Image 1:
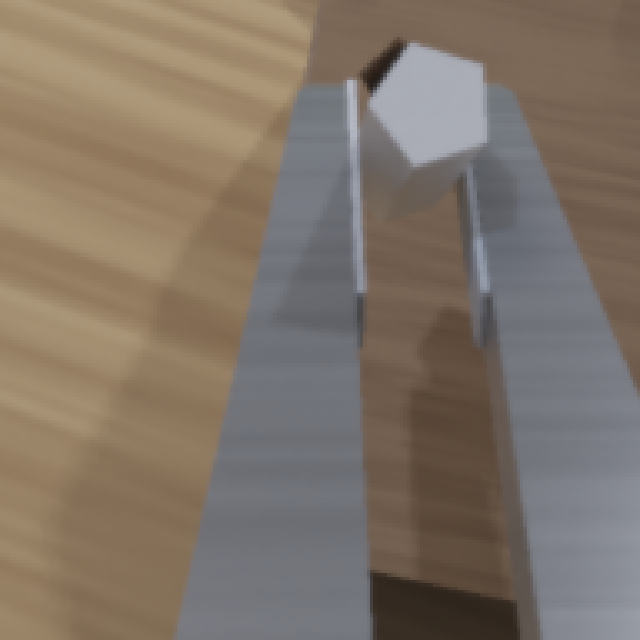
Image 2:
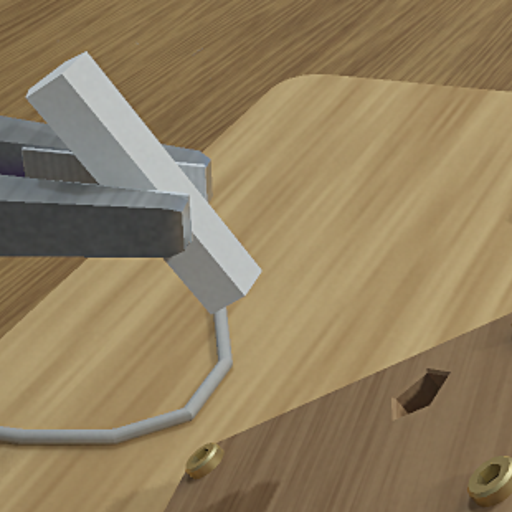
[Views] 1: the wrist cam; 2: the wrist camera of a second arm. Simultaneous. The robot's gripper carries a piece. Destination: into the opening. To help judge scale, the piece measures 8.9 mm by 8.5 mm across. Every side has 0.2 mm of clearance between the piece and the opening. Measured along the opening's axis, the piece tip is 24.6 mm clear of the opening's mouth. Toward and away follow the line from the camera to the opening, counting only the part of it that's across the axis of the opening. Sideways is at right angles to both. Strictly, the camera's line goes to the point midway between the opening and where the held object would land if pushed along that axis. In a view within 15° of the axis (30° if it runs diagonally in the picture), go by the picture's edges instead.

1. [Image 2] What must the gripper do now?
Turn the piece 11 degrees clockwise, as seen from its rear end. Shift the piece 10.0 mm to the right and 8.3 mm nearer to the camera. Then guide it straight in.

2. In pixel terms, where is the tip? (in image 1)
[394, 175]

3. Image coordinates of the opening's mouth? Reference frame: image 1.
[404, 84]

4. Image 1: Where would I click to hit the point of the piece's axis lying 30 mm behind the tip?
[428, 112]

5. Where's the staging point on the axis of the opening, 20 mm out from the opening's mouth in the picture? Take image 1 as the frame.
[420, 49]

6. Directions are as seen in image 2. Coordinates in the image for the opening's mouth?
[418, 392]

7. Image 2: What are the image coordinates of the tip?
[233, 291]

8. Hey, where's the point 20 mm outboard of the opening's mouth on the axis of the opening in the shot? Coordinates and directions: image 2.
[328, 283]

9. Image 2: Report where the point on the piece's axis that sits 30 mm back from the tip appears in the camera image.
[73, 98]

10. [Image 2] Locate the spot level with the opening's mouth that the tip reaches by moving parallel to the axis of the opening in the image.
[346, 420]

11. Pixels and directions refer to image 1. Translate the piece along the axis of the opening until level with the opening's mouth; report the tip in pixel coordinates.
[378, 201]
